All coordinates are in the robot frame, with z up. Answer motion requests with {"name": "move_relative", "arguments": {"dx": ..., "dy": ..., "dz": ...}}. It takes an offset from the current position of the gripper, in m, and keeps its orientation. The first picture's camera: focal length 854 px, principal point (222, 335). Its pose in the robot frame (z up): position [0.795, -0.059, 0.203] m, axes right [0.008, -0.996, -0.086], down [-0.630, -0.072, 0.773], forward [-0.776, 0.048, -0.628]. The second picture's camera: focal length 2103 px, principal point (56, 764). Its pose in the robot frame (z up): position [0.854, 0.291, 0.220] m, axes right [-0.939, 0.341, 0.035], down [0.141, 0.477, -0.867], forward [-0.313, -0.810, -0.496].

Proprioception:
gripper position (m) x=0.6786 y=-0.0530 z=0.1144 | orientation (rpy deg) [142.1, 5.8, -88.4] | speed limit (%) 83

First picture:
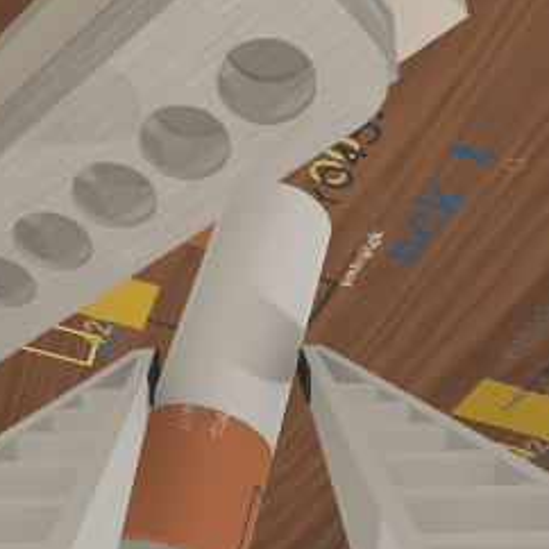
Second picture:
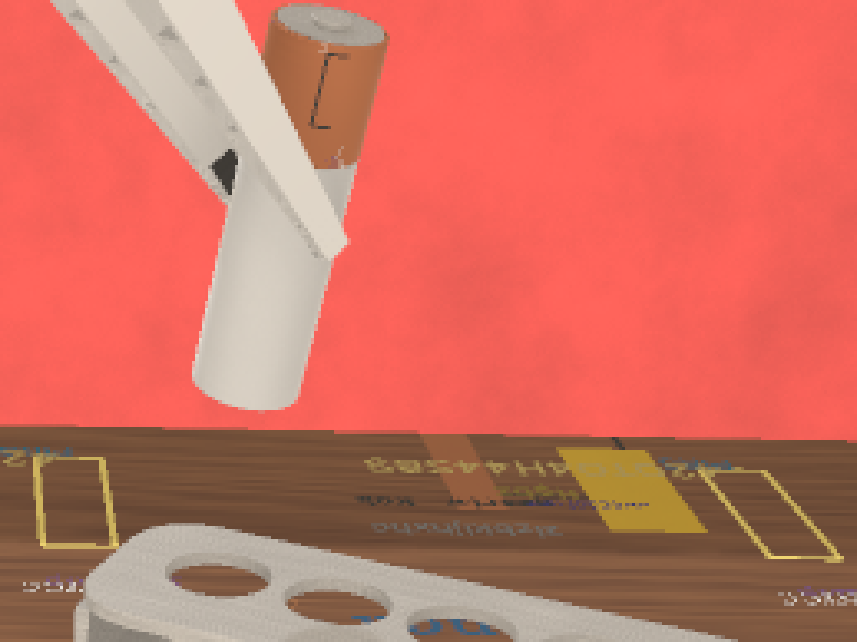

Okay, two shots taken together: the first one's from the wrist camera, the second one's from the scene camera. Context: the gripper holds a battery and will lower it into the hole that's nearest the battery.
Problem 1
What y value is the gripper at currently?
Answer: -0.0530 m

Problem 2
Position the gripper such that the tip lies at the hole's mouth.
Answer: {"name": "move_relative", "arguments": {"dx": 0.0043, "dy": 0.0041, "dz": -0.0374}}

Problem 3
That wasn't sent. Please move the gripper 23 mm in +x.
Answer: {"name": "move_relative", "arguments": {"dx": 0.0230, "dy": 0.0000, "dz": 0.0000}}
